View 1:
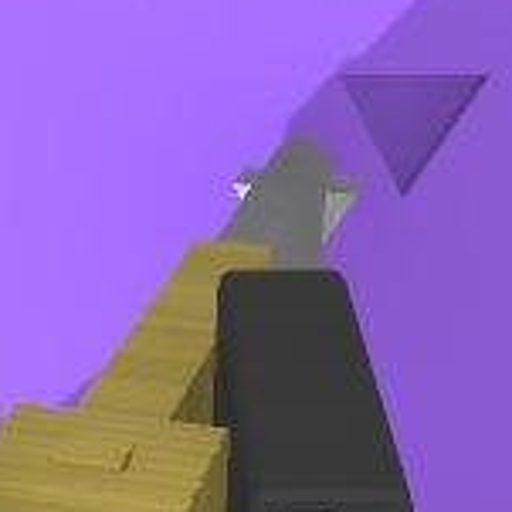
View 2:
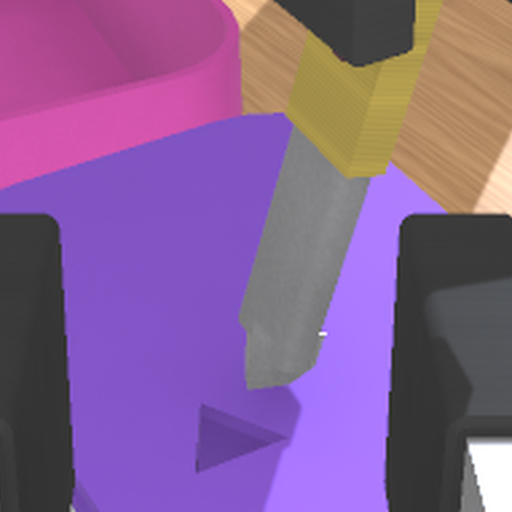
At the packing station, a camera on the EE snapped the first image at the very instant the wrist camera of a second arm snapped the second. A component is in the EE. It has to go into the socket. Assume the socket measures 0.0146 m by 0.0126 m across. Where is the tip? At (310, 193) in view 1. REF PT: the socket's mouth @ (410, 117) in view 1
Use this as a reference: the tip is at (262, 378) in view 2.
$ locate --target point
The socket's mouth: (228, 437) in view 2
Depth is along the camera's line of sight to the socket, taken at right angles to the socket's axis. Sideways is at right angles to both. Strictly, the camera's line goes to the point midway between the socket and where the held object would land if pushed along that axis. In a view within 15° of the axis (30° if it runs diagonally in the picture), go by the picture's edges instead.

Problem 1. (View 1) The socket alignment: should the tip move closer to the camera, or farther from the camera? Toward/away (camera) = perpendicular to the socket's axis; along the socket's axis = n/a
closer

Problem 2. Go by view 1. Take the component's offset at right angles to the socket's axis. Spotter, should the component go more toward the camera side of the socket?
Yes

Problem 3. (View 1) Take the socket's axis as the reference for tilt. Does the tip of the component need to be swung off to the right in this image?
No.

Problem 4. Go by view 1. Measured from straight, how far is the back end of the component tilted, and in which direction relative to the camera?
9°, toward the camera

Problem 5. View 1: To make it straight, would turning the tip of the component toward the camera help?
Yes

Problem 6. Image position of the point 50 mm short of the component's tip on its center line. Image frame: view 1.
(196, 393)

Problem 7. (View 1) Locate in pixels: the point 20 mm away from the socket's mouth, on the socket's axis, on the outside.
(446, 190)

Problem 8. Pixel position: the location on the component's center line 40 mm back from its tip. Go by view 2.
(337, 133)

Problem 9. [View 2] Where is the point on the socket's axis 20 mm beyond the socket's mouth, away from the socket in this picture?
(222, 325)

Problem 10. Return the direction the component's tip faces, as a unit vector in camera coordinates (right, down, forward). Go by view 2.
[-0.23, 0.77, 0.59]

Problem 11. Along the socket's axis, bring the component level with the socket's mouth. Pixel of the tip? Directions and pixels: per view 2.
(262, 385)

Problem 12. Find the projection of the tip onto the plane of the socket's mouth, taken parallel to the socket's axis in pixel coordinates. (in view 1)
(309, 189)
